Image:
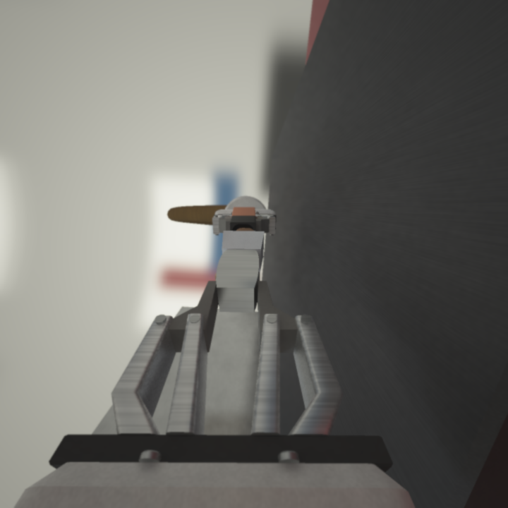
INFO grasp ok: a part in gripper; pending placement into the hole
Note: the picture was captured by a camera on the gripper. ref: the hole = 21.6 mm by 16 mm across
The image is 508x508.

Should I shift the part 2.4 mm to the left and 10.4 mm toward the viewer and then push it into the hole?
No. That move goes the wrong way. Swing the part's tail end 2° to the right, pivoting on its leading end. Move the part 2.4 mm to the left and 10.4 mm away from the viewer. Then push it straight in.
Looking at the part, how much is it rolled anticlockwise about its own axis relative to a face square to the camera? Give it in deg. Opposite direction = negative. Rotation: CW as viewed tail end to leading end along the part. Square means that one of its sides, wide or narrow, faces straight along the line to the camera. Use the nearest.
+8
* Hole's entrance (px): (243, 231)
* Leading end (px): (245, 234)
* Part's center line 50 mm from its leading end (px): (240, 266)
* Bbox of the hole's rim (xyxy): [232, 224, 253, 238]
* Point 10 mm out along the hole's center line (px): (242, 235)
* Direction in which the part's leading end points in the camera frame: [0.04, -0.51, 0.86]
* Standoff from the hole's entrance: 28.0 mm
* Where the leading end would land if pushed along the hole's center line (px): (245, 222)
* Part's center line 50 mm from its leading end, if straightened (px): (243, 266)
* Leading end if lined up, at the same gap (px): (242, 244)
